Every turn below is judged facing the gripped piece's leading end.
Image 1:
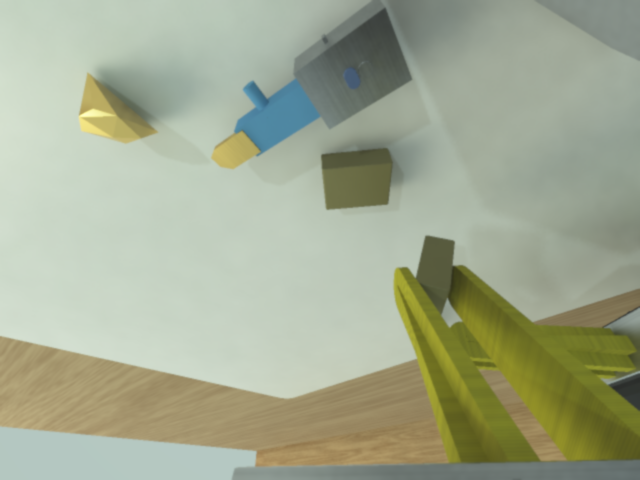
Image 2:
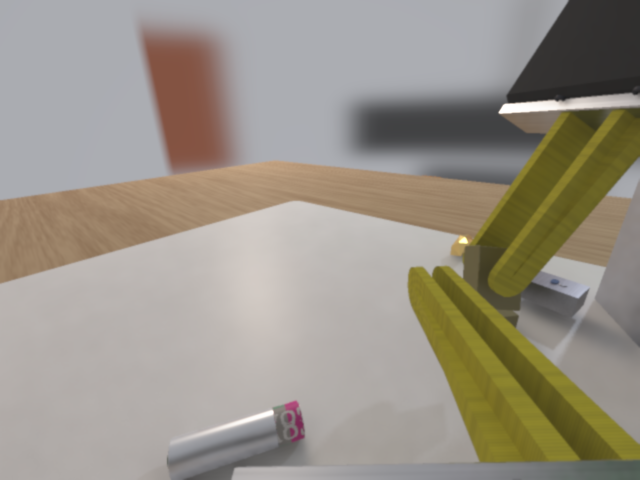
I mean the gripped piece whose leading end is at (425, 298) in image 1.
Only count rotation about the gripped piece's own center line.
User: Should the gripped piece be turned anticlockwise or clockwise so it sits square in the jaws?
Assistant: clockwise
